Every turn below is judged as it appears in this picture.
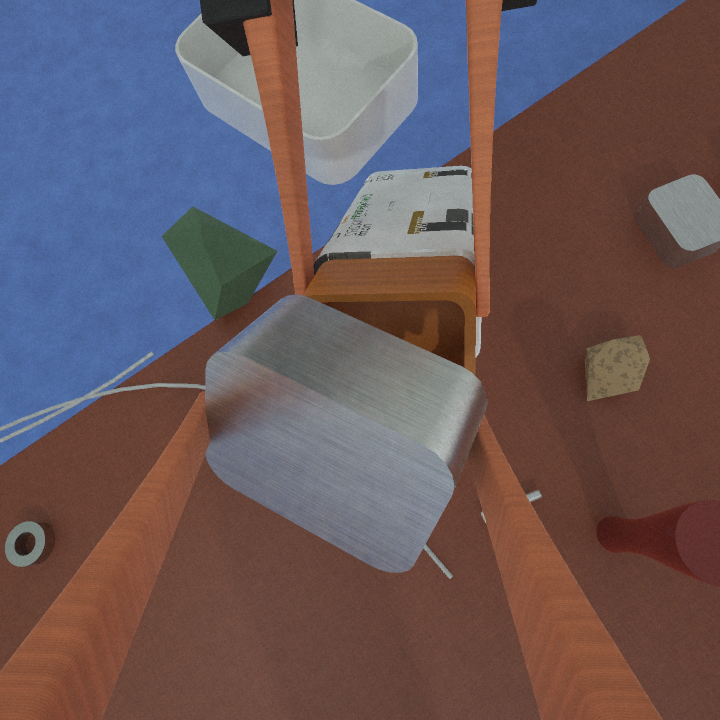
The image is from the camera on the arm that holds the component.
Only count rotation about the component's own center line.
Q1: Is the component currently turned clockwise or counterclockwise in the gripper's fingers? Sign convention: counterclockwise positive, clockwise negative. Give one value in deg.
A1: -9

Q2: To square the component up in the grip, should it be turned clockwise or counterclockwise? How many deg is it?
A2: 9° counterclockwise
